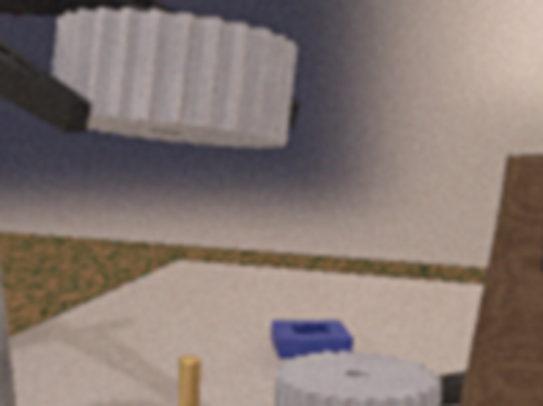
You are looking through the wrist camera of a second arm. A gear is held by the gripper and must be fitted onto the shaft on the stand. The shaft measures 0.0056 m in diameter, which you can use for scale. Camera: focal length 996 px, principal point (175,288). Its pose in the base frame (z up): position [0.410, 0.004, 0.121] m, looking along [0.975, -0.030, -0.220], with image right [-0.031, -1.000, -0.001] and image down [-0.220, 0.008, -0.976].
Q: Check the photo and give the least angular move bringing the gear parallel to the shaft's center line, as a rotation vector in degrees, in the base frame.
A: [-7, -8, 0]

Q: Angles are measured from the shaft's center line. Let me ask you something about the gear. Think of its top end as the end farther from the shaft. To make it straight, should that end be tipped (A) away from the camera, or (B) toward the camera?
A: B

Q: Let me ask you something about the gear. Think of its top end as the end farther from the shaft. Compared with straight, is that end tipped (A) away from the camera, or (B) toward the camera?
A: A

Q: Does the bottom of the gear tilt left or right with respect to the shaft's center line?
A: Left

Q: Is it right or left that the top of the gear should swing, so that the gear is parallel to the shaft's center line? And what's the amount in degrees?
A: 7° left

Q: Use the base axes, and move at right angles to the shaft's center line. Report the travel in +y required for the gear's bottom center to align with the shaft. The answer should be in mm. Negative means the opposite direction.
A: -5.4

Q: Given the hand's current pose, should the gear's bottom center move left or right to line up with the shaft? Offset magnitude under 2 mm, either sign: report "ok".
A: Right

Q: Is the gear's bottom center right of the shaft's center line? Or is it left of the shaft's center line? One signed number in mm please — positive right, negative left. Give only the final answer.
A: -5.3

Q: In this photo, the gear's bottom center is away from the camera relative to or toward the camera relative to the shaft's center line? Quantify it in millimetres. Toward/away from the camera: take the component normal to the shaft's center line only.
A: Can't tell exactly from this view: probably between 6.0 mm toward and 5.0 mm away. I'd look again from closer, or from another side.
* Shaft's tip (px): (189,358)
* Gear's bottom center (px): (166,131)
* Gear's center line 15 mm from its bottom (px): (174,64)
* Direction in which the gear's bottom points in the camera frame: [-0.11, 0.99, 0.08]
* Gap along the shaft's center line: 54.3 mm
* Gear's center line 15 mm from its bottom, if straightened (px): (166,63)
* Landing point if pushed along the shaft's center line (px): (167,363)
